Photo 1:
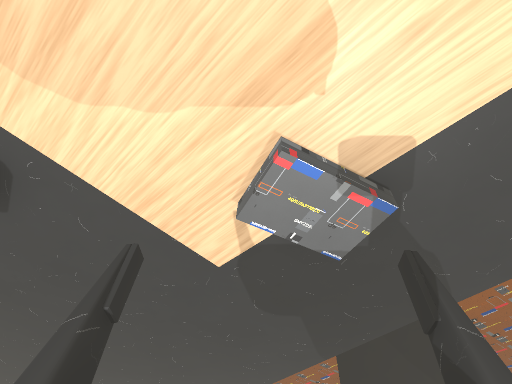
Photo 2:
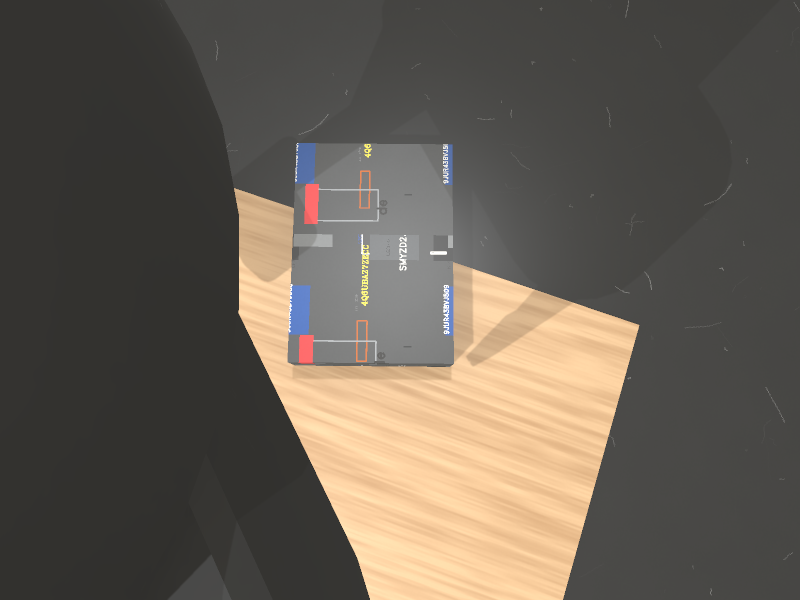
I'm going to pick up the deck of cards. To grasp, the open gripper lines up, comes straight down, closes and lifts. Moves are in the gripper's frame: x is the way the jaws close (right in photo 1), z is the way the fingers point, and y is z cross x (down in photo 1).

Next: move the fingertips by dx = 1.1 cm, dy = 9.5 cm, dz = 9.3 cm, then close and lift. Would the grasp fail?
Yes
